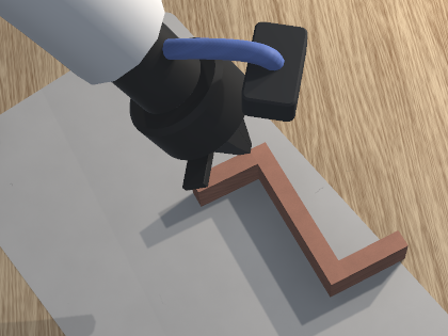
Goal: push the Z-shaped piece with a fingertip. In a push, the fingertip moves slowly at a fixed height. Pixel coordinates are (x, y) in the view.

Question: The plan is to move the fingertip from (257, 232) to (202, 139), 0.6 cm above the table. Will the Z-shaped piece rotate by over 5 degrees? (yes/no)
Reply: yes
